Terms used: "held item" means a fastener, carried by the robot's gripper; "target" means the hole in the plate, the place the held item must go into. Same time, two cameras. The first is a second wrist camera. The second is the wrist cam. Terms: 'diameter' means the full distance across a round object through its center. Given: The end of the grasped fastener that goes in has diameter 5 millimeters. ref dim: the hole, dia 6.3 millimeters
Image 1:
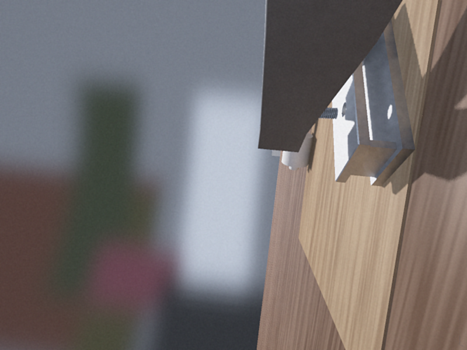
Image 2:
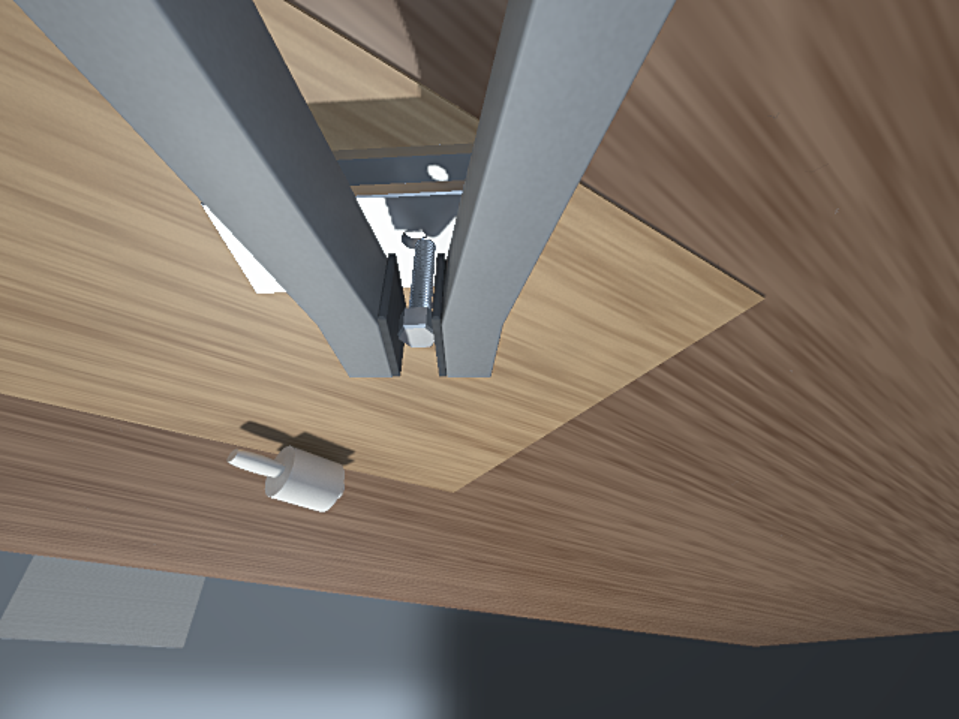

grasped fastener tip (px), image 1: (336, 113)
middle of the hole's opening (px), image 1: (343, 109)
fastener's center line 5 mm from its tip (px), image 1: (324, 113)
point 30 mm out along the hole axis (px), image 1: (271, 103)
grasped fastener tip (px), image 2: (425, 245)
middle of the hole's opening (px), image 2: (414, 239)
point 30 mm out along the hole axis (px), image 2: (401, 338)
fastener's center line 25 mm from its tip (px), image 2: (418, 333)
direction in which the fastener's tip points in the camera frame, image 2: [0.00, -0.85, 0.53]
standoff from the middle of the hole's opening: 3 mm
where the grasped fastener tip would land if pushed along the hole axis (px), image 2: (426, 236)
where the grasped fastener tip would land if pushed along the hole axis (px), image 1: (344, 114)

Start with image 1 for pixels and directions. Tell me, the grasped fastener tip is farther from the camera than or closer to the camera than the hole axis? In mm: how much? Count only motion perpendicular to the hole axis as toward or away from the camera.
closer, 3 mm

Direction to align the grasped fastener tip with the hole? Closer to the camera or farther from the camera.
farther
